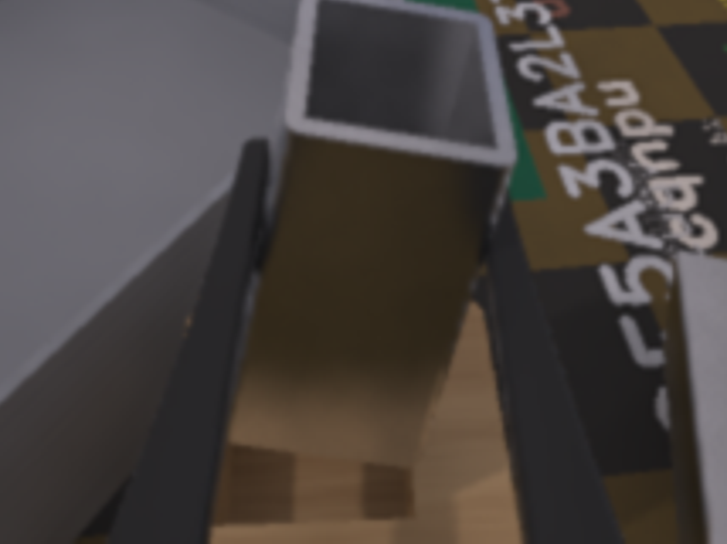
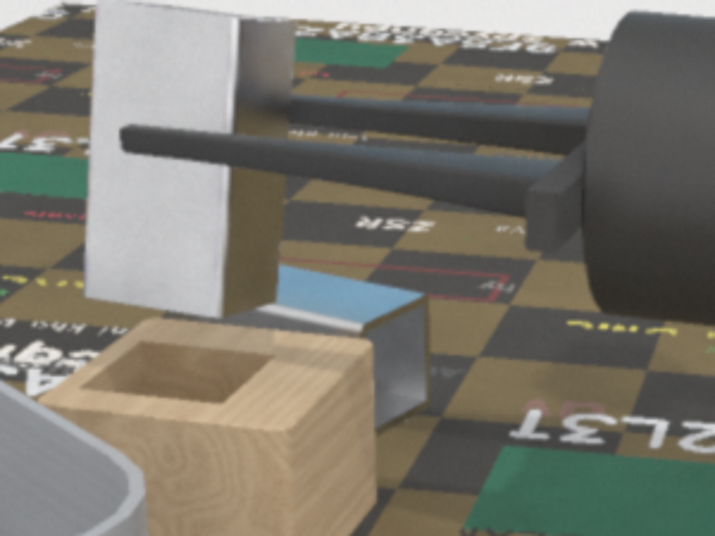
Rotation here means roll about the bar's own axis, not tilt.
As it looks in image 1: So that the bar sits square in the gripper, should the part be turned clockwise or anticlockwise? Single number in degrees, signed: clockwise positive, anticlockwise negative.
0
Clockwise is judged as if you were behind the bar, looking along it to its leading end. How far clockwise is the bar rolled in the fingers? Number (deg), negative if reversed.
0
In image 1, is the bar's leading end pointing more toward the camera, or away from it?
away
